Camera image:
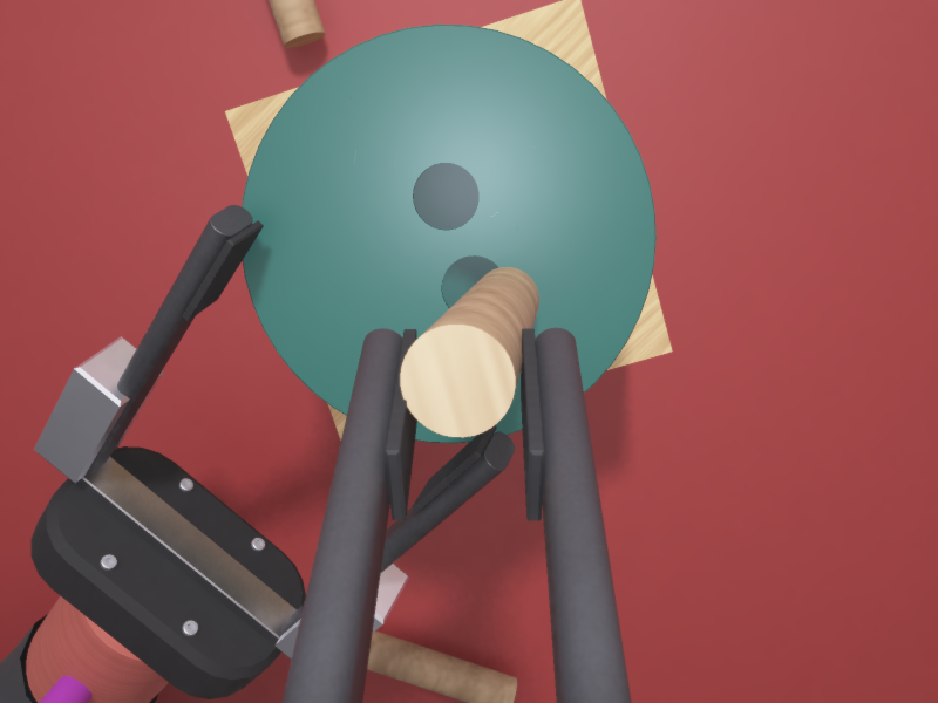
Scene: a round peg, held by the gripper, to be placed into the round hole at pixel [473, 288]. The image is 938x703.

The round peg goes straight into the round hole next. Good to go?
No. Swing the round peg's rear end 5° right, pivoting on its tip. Move the round peg 8.8 mm left and 2.0 mm up in the image. Then guide it straight in.
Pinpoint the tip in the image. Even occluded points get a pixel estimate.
[506, 299]
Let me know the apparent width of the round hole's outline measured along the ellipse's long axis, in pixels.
65 px
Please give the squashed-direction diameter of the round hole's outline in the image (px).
64 px
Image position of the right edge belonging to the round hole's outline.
[506, 288]
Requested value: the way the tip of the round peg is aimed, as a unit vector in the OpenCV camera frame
[0.12, -0.19, 0.97]
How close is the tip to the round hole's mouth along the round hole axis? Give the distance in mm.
Unclear from nearly end-on: roughly 0 to 21 mm. A look from the side would help.
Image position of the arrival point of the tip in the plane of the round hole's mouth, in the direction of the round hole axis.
[506, 295]
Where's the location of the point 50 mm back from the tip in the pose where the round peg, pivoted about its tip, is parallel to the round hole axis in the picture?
[511, 335]
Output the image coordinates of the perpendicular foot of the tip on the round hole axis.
[473, 291]
